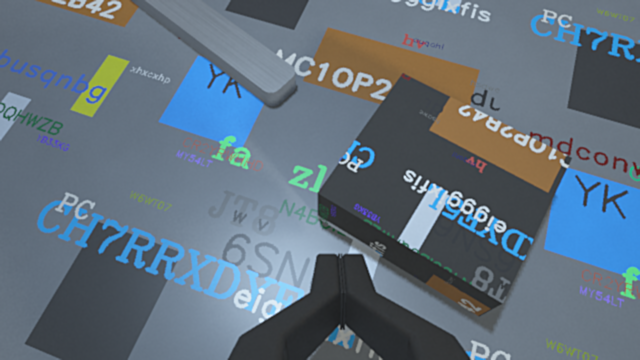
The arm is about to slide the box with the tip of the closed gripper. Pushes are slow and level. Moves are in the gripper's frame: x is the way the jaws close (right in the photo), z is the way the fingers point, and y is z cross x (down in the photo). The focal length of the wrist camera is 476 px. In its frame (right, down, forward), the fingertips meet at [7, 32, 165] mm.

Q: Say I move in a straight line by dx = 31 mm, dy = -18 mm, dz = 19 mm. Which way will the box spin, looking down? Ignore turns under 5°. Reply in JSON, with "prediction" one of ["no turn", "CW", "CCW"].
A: {"prediction": "no turn"}

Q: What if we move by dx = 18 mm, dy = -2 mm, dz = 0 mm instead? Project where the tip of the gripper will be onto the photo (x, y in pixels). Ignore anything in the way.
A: [392, 264]
